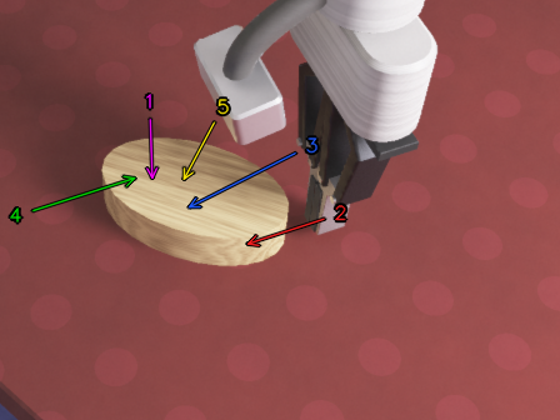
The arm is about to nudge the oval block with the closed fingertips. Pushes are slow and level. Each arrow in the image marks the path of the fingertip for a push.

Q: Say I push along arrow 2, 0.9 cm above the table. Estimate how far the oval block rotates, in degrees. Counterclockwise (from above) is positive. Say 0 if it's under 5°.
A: -20
